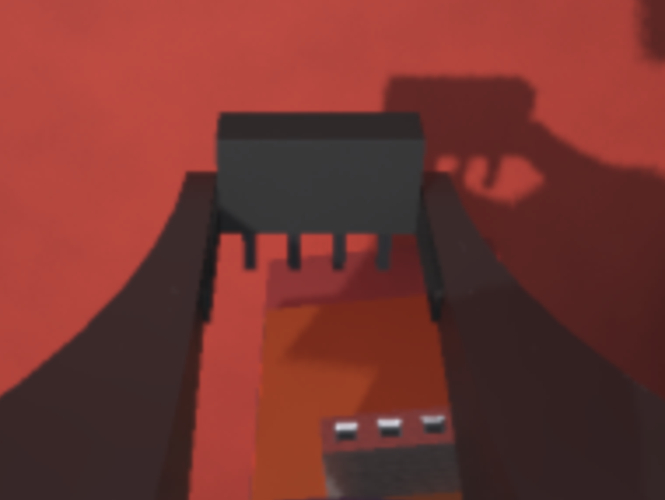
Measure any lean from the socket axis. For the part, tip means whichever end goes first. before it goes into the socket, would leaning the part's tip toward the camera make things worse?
no

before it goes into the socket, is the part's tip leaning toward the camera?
no

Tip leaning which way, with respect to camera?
Away from the camera.

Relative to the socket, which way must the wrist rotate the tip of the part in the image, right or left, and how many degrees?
Right, 7 degrees

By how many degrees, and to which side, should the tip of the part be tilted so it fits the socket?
7° to the right

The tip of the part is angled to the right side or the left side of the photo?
It is angled to the left side.

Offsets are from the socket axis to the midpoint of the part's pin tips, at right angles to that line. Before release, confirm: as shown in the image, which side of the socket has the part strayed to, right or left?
Left

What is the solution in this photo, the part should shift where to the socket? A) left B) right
B

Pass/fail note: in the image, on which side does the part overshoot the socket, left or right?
Left

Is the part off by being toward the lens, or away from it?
Away from the lens, 14.1 mm.

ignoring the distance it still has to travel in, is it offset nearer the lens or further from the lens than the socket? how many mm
further from the lens, 14.1 mm

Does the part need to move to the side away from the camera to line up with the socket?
No
